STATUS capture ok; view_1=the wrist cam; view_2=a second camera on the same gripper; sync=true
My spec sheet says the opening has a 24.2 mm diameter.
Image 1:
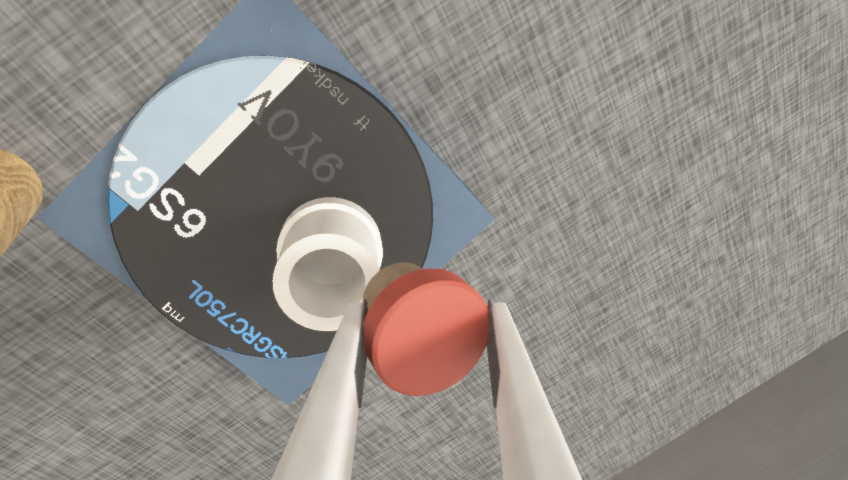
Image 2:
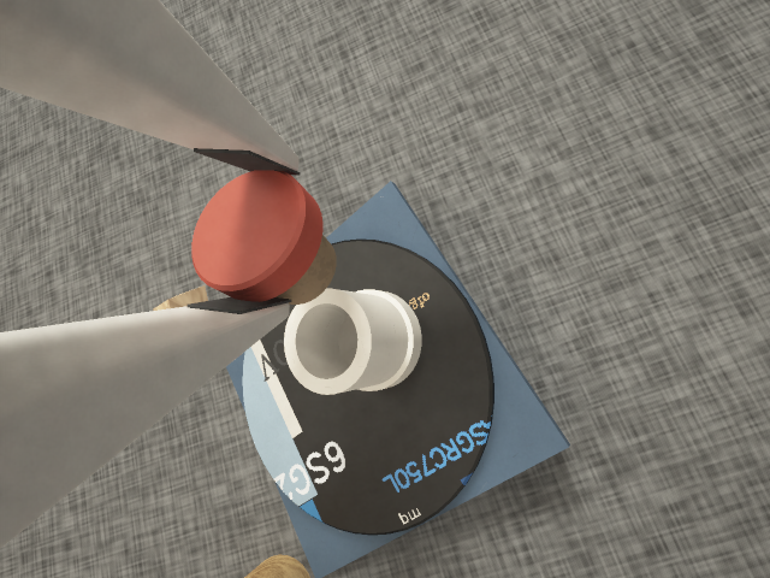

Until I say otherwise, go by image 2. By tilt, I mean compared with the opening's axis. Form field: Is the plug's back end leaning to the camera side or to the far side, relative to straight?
The back end leans 3° to the camera side.
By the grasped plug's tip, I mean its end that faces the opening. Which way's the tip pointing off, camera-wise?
Away from the camera.
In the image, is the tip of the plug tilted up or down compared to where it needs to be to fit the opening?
down
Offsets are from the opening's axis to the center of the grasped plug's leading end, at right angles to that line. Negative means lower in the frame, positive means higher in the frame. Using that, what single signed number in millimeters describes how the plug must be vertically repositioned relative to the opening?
-21 mm
